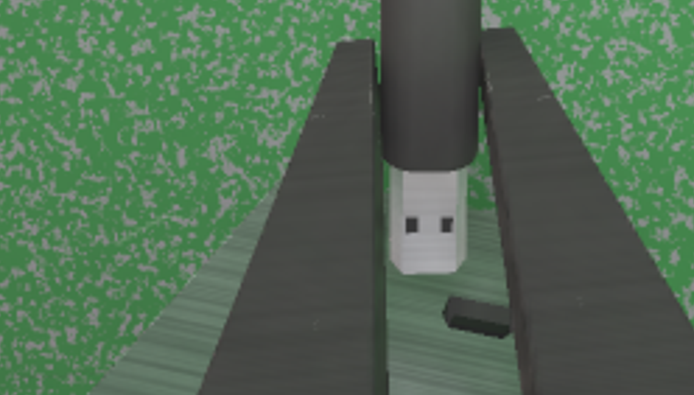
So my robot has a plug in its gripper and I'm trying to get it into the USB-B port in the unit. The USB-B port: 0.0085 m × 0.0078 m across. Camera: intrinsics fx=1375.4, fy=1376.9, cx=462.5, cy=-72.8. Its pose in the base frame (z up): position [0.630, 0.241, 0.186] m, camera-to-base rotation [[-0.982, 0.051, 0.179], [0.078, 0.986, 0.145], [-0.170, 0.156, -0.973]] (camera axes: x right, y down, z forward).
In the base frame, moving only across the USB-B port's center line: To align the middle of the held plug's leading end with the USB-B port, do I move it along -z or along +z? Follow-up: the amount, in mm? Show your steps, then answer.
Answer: Move right ≈ 6.6 mm, along [-0.97, 0.21, -0.12]
Move to the far side ≈ 3.2 mm, along [0.11, -0.02, -0.99]
z: 6.6 × -0.12 + 3.2 × -0.99 = -4.0 mm
=> 4.0 mm -z
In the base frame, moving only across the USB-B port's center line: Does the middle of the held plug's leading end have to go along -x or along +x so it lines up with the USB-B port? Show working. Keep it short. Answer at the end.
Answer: Move right ≈ 6.6 mm, along [-0.97, 0.21, -0.12]
Move to the far side ≈ 3.2 mm, along [0.11, -0.02, -0.99]
x: 6.6 × -0.97 + 3.2 × 0.11 = -6.0 mm
=> -x
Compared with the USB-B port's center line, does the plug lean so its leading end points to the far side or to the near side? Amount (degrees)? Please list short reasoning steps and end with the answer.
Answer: If it were straight, the plug would be seen about 66° from end-on
It's seen about 62° from end-on
Its tail end leans 66 - 62 = 4° to the near side, so its leading end points to the far side
=> 4 degrees to the far side
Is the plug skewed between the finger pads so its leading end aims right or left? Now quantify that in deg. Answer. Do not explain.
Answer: 5 degrees left
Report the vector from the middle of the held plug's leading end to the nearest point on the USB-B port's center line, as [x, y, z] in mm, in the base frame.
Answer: [-6.1, 1.3, -3.9]
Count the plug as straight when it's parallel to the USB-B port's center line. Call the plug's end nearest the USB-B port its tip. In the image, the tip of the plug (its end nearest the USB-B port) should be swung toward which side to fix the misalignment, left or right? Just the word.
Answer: left
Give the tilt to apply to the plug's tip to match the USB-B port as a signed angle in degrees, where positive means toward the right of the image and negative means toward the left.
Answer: -6°
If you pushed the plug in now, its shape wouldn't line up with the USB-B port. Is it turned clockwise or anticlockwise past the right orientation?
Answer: It's turned anticlockwise past it.
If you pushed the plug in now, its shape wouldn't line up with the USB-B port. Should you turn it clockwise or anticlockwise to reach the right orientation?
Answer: Turn it clockwise.
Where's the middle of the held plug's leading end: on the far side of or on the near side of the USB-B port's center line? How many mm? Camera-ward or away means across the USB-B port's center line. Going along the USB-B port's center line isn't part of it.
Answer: 3.2 mm to the near side
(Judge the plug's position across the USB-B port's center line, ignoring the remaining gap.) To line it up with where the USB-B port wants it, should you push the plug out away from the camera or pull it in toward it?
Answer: Push out
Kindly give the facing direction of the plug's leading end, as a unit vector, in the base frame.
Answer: [0.11, 0.99, -0.09]
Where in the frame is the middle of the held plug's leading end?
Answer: [427, 257]
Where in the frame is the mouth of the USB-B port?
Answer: [481, 317]
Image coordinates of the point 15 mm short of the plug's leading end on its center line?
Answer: [429, 127]
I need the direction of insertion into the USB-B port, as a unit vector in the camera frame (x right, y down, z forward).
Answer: [-0.13, 0.97, 0.18]
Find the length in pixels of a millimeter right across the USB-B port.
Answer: 9.1
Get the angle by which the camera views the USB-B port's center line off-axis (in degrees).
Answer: 64
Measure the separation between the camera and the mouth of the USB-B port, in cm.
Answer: 15.7 cm
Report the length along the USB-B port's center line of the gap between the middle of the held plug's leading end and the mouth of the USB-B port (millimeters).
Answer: 7.4
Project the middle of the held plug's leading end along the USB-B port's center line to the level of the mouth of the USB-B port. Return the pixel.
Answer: [418, 321]
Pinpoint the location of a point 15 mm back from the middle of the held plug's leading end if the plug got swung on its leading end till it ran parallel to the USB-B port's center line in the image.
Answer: [445, 124]
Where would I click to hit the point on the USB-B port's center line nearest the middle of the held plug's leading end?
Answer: [490, 254]
